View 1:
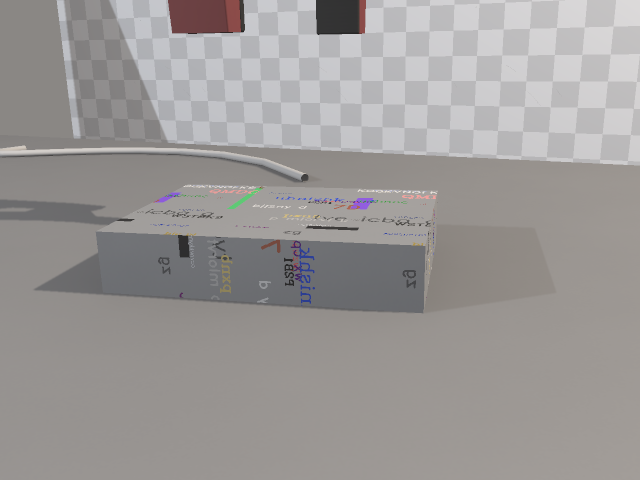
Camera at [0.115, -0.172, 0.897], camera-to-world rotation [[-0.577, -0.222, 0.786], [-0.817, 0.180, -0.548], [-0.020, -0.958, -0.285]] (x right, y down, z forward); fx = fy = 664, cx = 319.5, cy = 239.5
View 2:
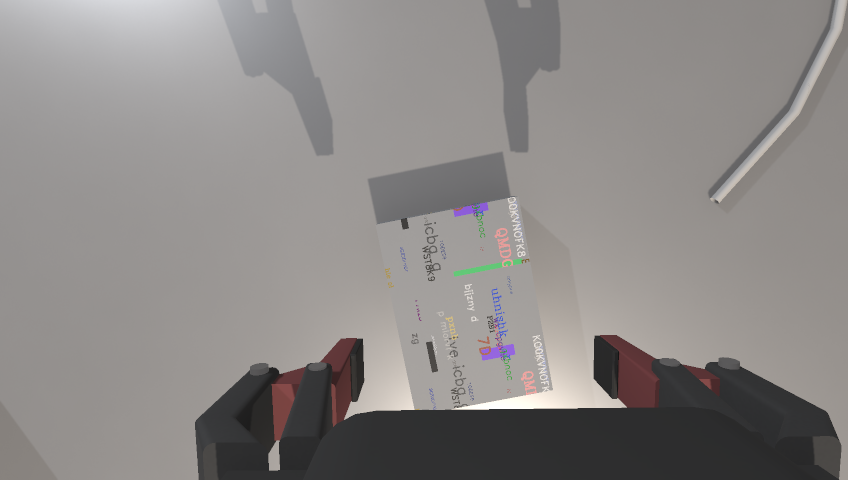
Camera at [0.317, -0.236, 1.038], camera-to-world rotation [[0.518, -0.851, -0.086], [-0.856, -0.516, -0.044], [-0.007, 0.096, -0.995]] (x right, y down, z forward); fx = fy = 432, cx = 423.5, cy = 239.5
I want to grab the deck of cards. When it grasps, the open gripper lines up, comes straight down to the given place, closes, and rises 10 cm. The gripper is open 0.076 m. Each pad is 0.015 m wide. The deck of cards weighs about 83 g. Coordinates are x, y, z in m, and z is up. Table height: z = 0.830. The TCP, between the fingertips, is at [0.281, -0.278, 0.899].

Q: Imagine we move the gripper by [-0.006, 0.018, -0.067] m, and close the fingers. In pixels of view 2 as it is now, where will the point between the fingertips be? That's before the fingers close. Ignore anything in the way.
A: [424, 298]

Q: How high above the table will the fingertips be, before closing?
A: 0.002 m

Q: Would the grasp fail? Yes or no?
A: Yes
